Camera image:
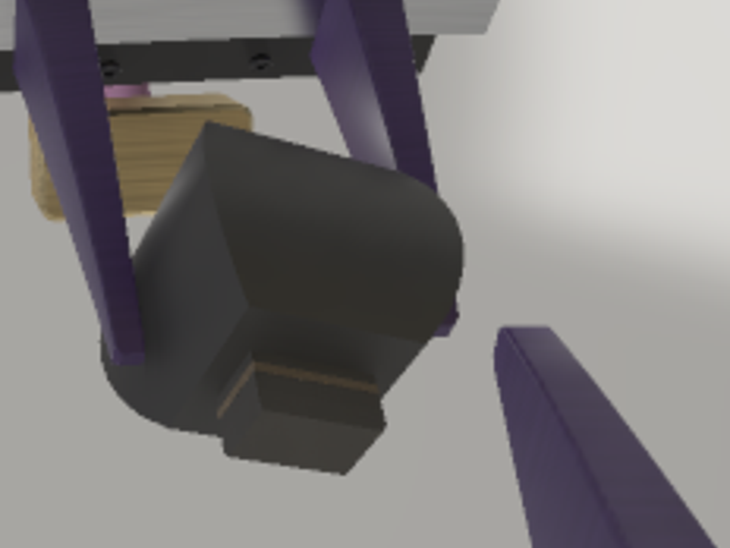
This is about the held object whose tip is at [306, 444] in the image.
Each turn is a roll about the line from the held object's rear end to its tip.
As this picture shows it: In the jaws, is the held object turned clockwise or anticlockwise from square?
clockwise
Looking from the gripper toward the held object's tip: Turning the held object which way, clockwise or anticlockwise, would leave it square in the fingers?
clockwise
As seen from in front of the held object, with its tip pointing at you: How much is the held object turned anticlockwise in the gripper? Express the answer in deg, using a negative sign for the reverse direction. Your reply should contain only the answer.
-17
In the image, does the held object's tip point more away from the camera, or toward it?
toward
